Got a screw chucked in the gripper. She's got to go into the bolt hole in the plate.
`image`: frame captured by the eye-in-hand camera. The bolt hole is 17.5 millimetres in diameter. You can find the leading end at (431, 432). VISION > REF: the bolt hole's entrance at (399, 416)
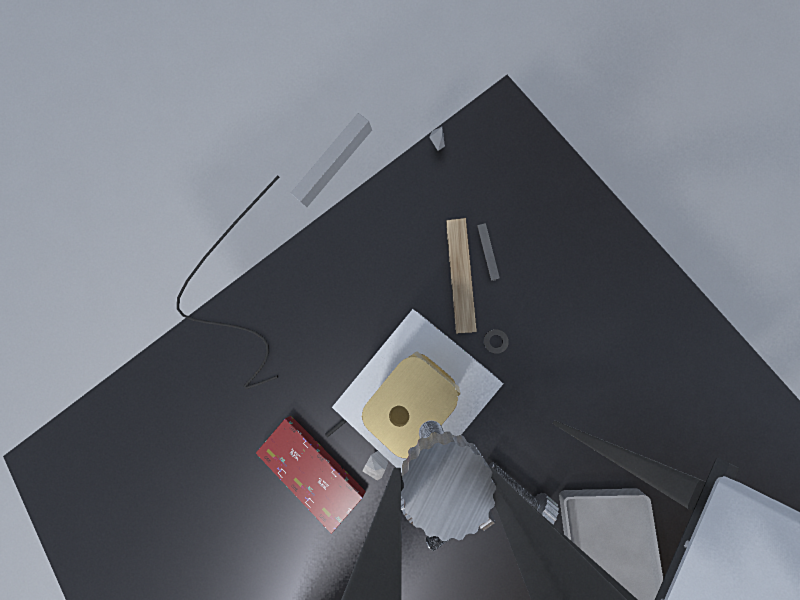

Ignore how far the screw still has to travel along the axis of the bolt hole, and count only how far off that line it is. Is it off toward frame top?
Yes

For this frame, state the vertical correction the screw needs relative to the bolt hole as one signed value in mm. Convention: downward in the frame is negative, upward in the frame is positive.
-6.8 mm

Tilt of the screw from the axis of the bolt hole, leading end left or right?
left

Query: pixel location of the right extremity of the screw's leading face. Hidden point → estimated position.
(442, 432)

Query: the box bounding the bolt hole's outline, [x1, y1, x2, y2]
[389, 405, 409, 426]

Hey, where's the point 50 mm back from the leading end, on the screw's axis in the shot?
(440, 462)

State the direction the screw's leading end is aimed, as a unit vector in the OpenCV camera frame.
[0.00, 0.09, 1.00]

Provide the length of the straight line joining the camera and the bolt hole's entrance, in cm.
30.3 cm

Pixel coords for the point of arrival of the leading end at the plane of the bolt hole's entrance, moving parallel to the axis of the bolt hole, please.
(435, 409)
